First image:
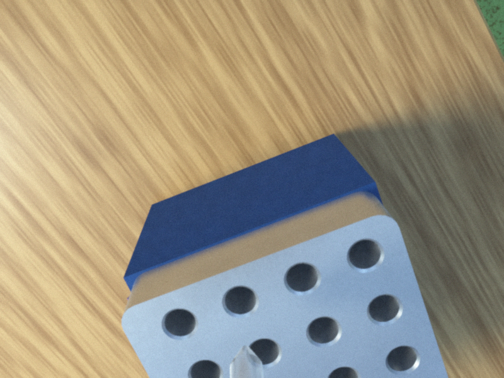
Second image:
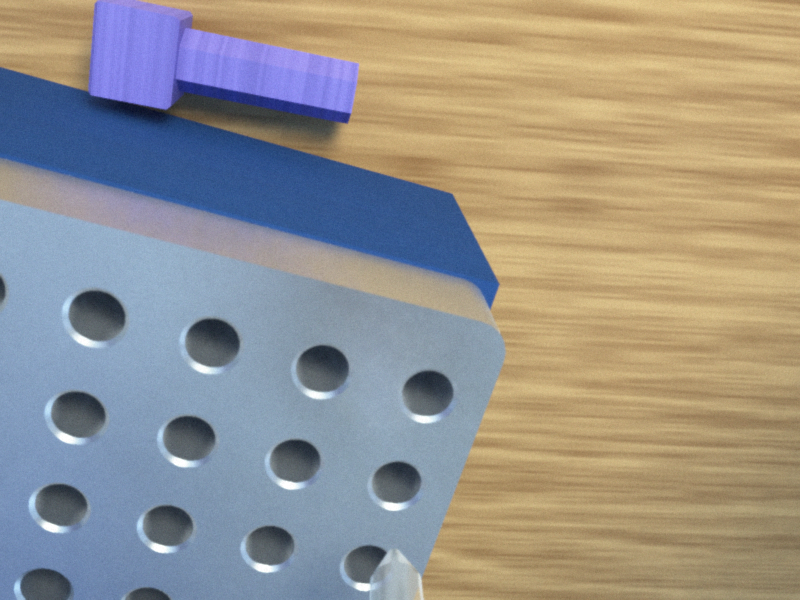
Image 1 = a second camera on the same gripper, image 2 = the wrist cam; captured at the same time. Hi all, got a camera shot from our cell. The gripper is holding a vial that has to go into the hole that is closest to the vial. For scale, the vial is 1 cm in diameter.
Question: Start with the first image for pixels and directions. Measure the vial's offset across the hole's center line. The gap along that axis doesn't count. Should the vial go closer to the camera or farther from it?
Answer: Closer

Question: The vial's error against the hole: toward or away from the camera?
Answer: Away

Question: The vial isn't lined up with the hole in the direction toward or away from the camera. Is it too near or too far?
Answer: Too far

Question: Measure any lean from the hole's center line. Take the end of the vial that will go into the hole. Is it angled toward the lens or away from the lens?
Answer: Toward the lens

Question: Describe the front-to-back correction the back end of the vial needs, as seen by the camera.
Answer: Leaning toward the camera

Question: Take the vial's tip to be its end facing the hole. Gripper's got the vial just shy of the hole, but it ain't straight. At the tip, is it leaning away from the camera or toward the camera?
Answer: Toward

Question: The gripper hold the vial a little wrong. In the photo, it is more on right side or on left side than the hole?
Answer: Right side

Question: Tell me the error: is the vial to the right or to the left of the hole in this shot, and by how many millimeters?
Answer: To the right, 0.8 millimeters

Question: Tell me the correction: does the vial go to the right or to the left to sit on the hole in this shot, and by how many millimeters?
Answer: To the left, 0.8 millimeters
